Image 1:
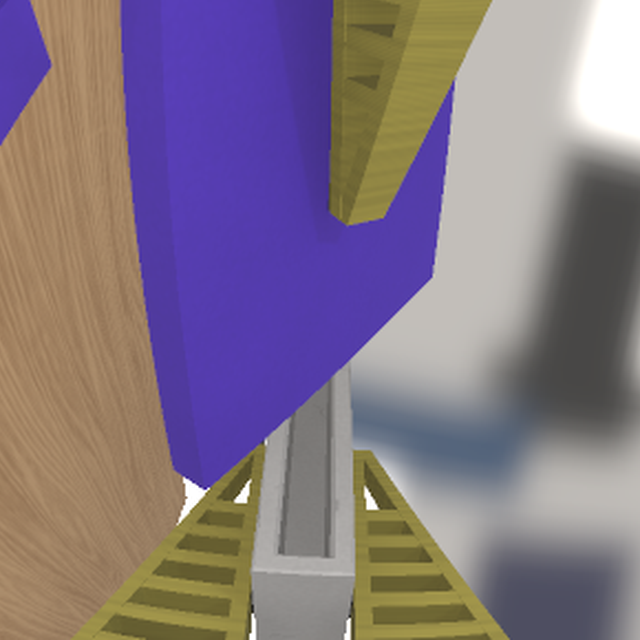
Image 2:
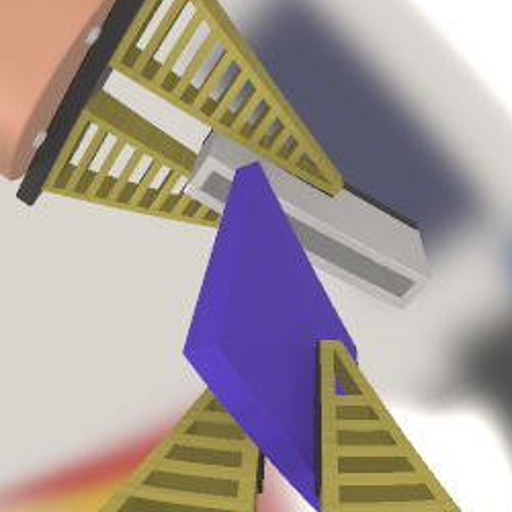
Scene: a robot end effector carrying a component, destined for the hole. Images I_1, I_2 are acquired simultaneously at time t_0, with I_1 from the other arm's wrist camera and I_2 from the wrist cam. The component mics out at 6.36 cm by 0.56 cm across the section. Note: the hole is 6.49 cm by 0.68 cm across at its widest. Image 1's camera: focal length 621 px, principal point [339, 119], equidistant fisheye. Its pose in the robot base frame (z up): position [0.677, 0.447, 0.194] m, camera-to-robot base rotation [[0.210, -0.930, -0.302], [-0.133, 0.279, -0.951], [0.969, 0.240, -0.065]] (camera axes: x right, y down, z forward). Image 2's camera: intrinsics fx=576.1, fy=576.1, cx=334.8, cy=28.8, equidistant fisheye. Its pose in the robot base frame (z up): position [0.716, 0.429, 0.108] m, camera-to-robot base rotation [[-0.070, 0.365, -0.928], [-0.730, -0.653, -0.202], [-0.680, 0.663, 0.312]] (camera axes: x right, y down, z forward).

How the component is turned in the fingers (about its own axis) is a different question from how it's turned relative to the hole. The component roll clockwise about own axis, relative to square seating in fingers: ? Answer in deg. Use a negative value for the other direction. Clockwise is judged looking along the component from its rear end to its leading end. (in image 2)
-25

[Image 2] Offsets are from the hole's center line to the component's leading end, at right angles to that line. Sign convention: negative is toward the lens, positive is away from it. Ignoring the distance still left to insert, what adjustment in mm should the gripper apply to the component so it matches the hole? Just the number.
-1.0

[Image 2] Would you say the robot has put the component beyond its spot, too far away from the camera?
Yes

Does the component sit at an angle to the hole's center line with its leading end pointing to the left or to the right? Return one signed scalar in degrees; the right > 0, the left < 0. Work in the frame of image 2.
1

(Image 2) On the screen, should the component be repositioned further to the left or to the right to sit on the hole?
It should be repositioned further to the right.

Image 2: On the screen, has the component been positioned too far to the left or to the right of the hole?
It has been positioned too far to the left.

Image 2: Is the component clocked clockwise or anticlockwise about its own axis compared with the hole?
Clockwise

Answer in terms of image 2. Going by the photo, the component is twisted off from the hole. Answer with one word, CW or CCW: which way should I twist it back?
CCW

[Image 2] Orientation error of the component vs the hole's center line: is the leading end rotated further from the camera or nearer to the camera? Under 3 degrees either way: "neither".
neither

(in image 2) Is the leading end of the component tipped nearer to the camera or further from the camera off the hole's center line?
Further
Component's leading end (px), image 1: [329, 359]
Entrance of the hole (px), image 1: [312, 396]
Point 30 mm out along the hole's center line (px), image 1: [320, 244]
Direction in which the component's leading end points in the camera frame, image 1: [-0.04, 0.95, 0.32]
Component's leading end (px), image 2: [301, 268]
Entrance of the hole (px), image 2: [313, 242]
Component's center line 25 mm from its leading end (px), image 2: [298, 336]
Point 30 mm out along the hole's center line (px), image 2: [313, 320]
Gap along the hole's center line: 10.0 mm
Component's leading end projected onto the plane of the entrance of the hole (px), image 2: [302, 245]
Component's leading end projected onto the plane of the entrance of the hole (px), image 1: [326, 404]

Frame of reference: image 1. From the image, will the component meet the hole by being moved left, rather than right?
Yes

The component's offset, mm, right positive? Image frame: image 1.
2.4 mm
